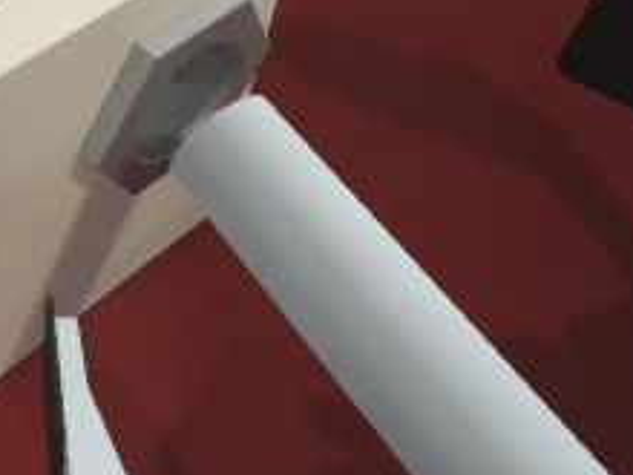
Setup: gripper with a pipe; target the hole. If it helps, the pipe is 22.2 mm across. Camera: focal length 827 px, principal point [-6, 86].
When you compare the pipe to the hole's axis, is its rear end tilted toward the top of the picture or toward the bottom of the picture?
down
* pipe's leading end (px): [218, 136]
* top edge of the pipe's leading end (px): [264, 98]
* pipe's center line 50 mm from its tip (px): [414, 367]
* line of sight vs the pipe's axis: 72°
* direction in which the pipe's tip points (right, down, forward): [-0.49, -0.71, 0.50]
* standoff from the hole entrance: 9.9 mm
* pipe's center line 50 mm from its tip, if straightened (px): [458, 329]
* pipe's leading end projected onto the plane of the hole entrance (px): [180, 105]
